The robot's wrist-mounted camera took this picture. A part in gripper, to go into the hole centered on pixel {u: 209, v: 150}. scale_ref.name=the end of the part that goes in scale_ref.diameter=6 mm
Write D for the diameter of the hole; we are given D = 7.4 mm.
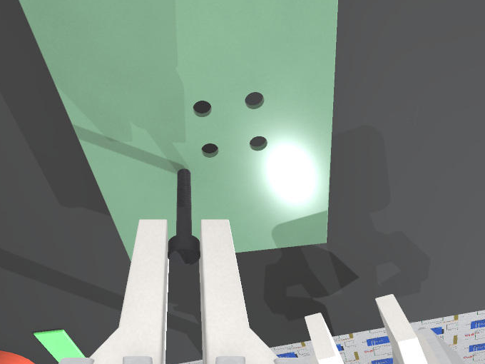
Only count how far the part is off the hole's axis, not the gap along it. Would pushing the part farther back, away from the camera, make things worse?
Yes

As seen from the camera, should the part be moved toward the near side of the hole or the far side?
near

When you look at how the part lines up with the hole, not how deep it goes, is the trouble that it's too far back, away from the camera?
Yes

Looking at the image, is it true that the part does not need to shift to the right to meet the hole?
No

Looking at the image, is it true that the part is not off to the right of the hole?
Yes

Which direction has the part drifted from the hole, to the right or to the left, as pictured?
It has drifted to the left.

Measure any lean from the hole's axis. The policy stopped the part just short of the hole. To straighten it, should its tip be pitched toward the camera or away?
Its tip should be pitched away from the camera.

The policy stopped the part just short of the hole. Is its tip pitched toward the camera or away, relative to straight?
Its tip is pitched toward the camera.
